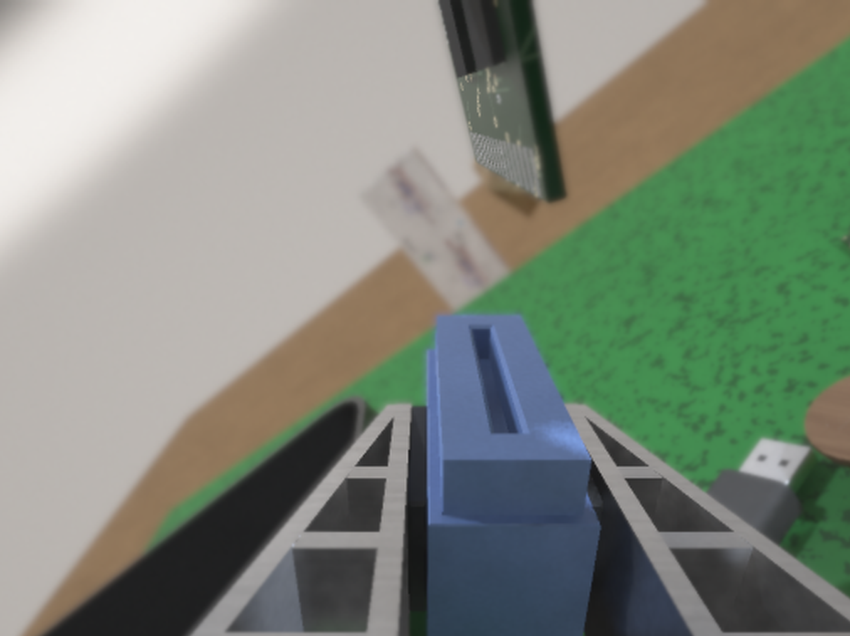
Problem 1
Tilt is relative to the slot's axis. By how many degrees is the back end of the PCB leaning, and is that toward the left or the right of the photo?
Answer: 16°, toward the left.
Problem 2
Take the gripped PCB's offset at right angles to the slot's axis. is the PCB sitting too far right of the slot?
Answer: yes
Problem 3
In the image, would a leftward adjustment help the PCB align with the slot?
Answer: Yes
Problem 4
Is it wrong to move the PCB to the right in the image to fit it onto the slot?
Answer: Yes
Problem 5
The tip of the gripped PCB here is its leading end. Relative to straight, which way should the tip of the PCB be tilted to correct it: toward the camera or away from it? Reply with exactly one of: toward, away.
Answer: toward
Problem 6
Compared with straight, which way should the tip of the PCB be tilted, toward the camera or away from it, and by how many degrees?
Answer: Toward the camera, 5°
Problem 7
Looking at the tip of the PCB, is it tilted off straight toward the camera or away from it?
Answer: Away
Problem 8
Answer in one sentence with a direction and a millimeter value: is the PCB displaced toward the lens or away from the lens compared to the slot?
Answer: It is displaced 11.4 mm toward the lens.
